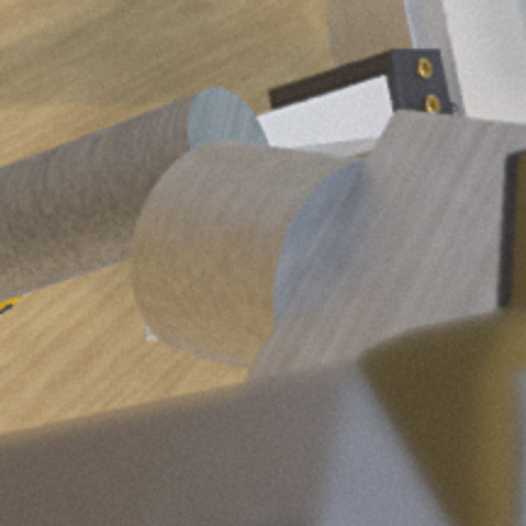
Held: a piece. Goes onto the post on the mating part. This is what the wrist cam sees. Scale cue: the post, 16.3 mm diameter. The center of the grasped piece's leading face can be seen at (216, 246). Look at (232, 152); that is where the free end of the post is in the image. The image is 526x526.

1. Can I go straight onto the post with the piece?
Not yet. Tilt the piece's rear end 20.0° toward the top of the picture and 16.6° further from the camera, pivoting on its leading end. Move the piece 9.3 mm toward the top of the picture and 16.1 mm further from the camera. Then push it straight on.
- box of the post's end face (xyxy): [187, 87, 273, 218]
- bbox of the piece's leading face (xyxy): [128, 140, 292, 352]
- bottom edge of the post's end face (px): (254, 217)
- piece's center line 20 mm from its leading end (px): (358, 275)
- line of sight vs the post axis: 56.8°
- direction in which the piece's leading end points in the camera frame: [-0.83, -0.06, 0.56]
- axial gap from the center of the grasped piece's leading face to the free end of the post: 4.9 mm
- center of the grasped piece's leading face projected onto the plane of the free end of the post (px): (178, 258)
